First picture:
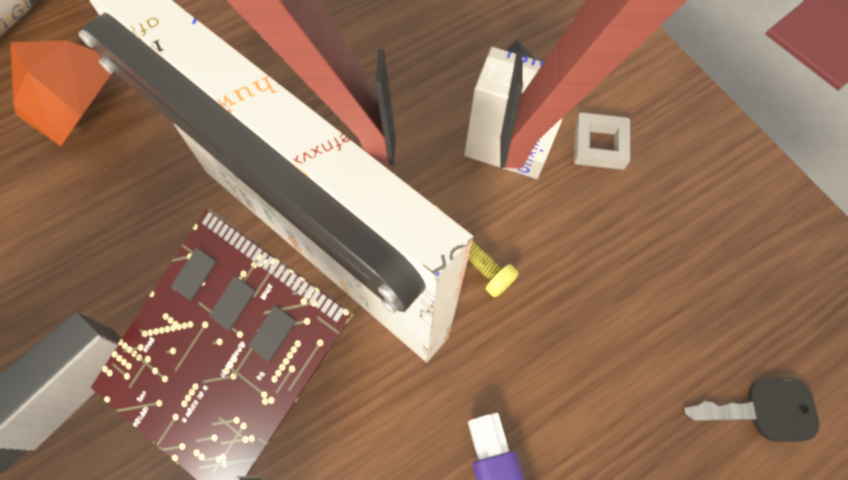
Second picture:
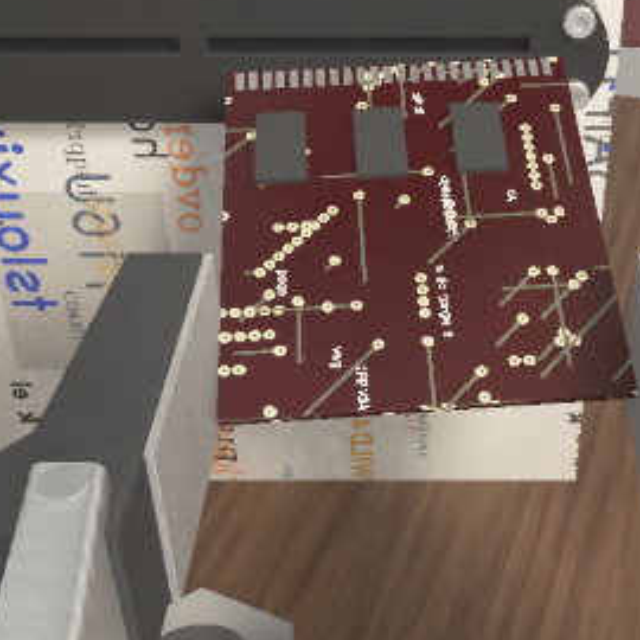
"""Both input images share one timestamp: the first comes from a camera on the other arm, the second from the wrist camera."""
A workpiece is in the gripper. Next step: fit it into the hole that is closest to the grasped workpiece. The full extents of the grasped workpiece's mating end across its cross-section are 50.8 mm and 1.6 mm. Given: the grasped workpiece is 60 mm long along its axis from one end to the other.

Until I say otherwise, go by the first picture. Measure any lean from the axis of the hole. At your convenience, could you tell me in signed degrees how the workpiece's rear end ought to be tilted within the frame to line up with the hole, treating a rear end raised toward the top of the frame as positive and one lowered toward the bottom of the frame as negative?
+12°
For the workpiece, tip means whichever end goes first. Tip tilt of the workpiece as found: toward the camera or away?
As found, the tip is tilted 17° toward the camera.
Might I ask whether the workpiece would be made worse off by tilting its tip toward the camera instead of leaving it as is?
Yes
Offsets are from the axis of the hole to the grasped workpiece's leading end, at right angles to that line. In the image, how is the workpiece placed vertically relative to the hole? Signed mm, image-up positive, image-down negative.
-3.8 mm
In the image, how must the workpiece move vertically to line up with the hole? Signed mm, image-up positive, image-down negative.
+3.8 mm
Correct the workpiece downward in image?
No
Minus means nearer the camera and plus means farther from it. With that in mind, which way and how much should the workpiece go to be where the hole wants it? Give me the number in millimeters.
+3.3 mm
